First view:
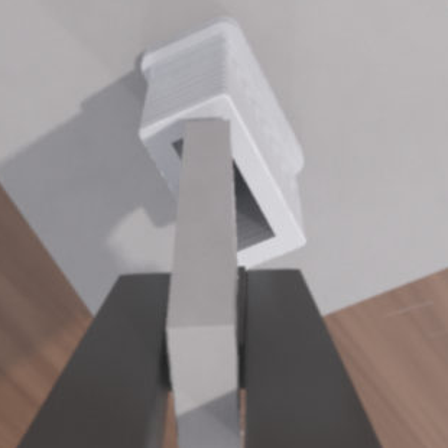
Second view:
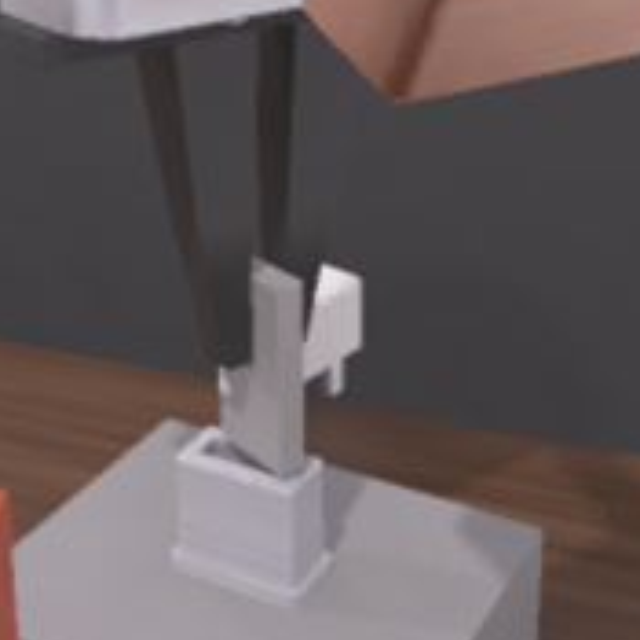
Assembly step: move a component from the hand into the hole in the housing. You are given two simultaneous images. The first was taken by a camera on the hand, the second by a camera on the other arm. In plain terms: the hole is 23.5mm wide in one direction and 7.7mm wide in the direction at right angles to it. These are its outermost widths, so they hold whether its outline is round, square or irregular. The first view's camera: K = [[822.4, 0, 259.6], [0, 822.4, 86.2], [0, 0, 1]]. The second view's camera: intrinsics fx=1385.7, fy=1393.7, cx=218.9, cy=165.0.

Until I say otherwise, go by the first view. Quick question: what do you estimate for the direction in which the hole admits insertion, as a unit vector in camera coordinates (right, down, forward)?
[-0.04, -0.42, 0.91]
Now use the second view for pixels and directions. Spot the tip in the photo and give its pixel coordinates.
(262, 451)
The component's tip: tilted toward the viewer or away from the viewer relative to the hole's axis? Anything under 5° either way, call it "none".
none
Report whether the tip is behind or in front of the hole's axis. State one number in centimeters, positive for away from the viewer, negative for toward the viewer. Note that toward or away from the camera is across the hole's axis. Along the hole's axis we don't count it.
-0.1
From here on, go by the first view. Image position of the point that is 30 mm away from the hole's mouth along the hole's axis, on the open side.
(225, 314)
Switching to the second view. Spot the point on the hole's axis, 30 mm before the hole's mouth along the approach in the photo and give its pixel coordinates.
(245, 342)
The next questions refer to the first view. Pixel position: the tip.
(212, 183)
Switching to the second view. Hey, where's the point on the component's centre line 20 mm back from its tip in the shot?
(260, 374)
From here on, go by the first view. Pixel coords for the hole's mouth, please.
(225, 191)
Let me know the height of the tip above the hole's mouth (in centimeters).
0.2
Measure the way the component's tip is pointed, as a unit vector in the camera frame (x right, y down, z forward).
[-0.04, -0.42, 0.91]
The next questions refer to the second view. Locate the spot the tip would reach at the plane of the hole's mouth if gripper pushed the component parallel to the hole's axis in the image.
(262, 459)
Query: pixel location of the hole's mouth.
(248, 457)
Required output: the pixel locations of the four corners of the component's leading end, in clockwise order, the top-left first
(222, 435), (245, 426), (304, 467), (280, 477)
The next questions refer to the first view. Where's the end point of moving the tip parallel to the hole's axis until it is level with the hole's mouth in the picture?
(212, 176)
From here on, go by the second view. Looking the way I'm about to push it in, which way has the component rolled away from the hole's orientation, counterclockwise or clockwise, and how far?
Clockwise, 23°.
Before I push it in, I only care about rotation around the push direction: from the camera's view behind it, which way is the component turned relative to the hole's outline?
Clockwise
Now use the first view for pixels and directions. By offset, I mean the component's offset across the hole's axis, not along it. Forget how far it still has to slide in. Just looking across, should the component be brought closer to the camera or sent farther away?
farther away
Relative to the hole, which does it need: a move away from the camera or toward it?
away
